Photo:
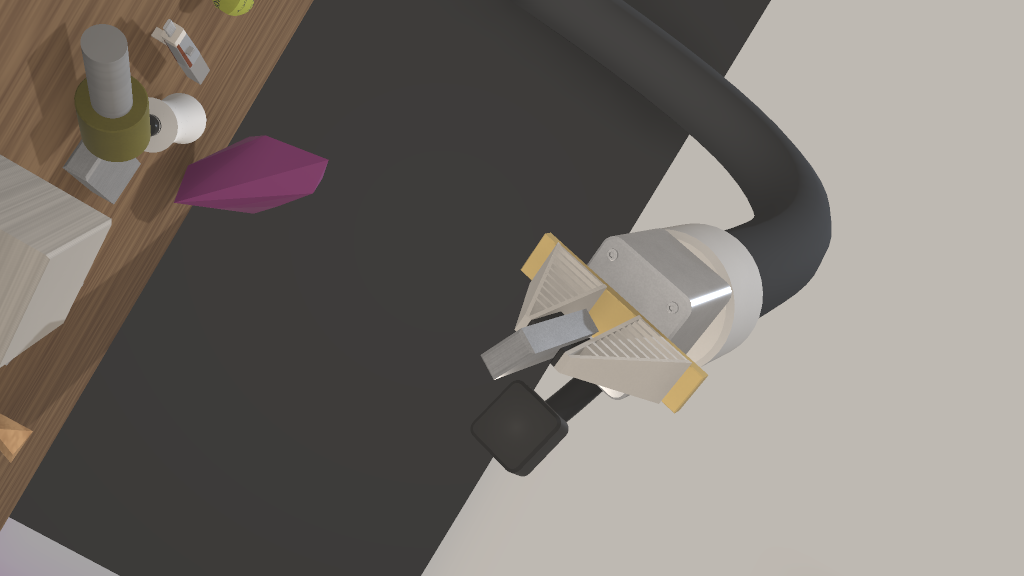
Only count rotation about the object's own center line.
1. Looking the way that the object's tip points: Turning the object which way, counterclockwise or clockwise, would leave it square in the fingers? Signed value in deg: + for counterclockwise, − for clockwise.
-20

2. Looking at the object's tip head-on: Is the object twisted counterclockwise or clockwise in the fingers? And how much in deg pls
20° clockwise

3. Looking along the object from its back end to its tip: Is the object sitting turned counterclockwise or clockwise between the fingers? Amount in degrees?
20° counterclockwise

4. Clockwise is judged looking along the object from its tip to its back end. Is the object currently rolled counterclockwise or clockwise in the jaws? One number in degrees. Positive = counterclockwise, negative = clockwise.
-20
